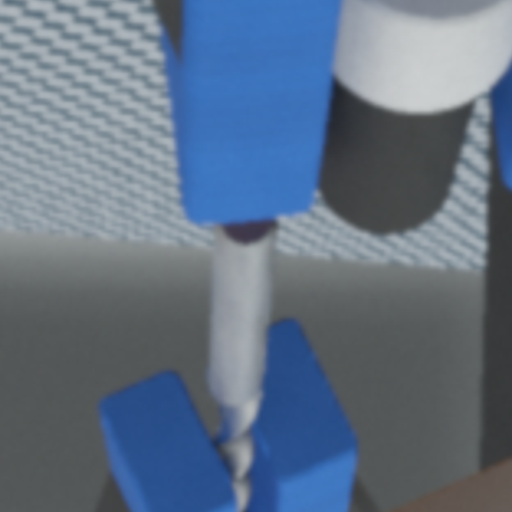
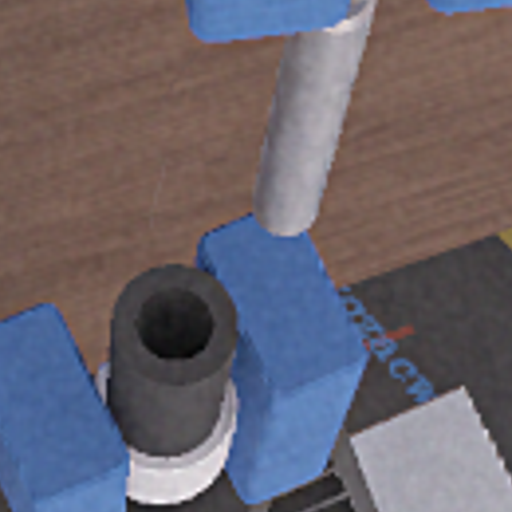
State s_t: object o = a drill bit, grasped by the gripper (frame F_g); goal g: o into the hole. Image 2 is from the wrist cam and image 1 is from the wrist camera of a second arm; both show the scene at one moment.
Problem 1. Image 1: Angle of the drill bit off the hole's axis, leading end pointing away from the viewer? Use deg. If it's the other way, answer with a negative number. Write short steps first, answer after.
Leading end at [246, 221]
50 mm back along its center line: [231, 447]
If it were straight, that would be at [231, 447]
The difference has a component of 0.0 px away from the viewer
At about 8.55 px/mm, that's 0.0 / 8.55 = 0.0 mm
Its tail end leans asin(0.0 / 50) = 0° that way
=> 0

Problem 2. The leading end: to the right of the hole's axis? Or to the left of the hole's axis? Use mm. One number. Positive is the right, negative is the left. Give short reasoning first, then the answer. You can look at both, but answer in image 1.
Leading end at [246, 221], hole at [383, 171]
Gap along the axis ≈ 9.6 mm
Pushed straight in, it lands at [250, 159]
Its miss has a component of 133.6 px to the left
Scale that way ≈ 12.91 px/mm
Offset = 133.6 / 12.91 = 10.3 mm
=> -10.3
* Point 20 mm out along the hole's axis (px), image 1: [358, 290]
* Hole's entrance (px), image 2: [175, 324]
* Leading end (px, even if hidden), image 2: [284, 207]
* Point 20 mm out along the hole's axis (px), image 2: [189, 223]
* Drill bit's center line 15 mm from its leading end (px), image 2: [305, 118]
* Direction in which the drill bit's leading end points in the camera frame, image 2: [-0.03, 0.18, 0.98]
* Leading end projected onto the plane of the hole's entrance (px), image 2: [272, 256]

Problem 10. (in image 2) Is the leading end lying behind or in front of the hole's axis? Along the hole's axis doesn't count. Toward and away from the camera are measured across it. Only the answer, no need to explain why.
Behind
